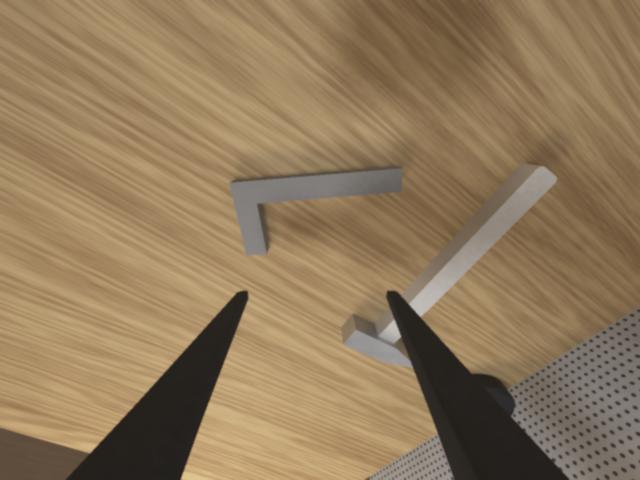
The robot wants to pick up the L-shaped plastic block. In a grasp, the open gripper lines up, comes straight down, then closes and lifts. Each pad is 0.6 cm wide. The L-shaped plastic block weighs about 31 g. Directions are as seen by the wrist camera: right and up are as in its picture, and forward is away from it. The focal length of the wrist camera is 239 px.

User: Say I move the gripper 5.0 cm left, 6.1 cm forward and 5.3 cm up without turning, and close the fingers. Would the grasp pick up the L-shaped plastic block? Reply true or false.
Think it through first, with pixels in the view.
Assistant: Open fingertips: (209, 211) and (303, 211)
Their height above the table: 0.3 cm
Way in: clear.
The fingers overlap it by 0.9 cm from their tips.
Width at the pads: 1.7 cm
Once gripped, the pads press on it about 5° from head-on.
Weight: about 31 g
Center of mass: (299, 197), 4.1 cm horizontally from the middle of where it's gripped
The pads can hold that.
Answer: true
